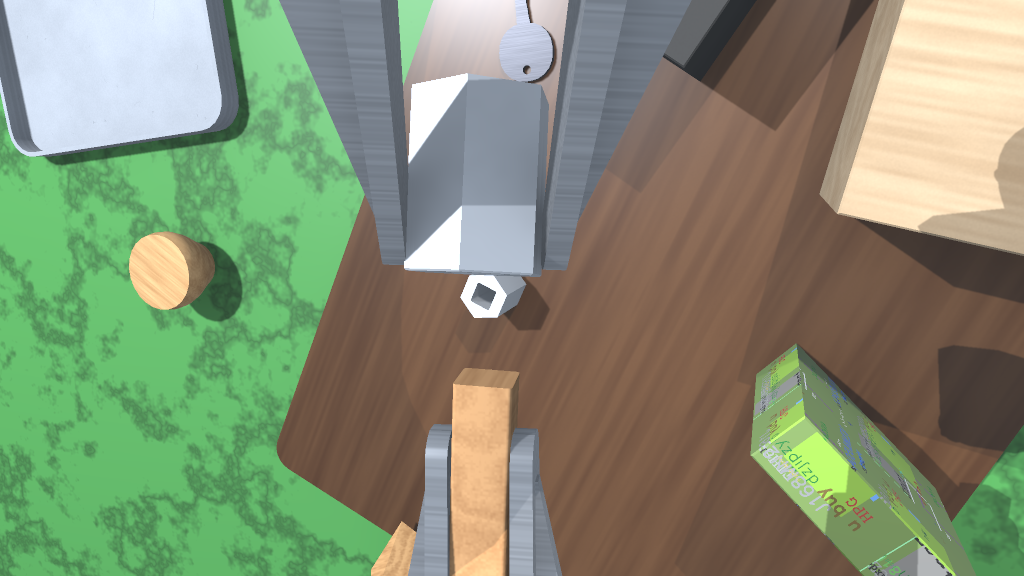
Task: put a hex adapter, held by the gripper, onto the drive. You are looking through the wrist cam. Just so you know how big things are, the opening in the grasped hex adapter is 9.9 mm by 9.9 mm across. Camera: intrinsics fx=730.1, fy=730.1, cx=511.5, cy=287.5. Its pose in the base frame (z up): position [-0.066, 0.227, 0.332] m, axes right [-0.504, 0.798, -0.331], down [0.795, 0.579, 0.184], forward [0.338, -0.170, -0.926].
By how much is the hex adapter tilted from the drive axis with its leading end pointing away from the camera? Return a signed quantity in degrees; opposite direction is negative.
-10
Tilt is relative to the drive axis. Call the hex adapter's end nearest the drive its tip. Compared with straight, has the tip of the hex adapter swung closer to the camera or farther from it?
closer
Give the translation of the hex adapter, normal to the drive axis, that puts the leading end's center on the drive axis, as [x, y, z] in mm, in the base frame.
[-1.2, 2.1, -0.8]
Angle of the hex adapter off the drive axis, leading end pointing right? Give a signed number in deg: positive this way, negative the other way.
-1
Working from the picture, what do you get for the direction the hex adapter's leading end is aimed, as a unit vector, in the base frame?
[0.82, 0.54, 0.20]
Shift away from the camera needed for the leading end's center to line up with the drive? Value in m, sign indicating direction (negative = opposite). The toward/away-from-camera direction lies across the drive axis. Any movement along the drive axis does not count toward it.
-0.0001
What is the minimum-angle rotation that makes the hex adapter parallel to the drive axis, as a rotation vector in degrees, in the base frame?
[-5, 8, -3]
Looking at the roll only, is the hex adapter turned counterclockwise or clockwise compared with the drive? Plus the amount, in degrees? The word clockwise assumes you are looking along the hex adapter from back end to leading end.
clockwise, 1°
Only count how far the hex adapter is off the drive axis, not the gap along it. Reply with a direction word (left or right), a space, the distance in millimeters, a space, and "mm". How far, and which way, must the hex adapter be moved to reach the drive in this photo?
right 2.5 mm
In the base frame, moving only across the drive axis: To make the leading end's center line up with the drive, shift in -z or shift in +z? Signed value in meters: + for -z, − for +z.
0.0008
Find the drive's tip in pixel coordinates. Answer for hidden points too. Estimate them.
(487, 377)
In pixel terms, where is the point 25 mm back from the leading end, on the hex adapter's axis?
(481, 116)
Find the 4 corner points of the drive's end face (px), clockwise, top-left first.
(464, 367), (520, 371), (512, 388), (452, 384)
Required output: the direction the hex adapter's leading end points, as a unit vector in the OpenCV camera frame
[-0.04, 1.00, 0.00]
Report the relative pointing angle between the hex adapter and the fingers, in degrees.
51°
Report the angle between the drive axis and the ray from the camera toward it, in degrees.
73°
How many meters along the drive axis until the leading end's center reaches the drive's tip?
0.0170 m
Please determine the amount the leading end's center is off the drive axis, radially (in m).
0.0025 m
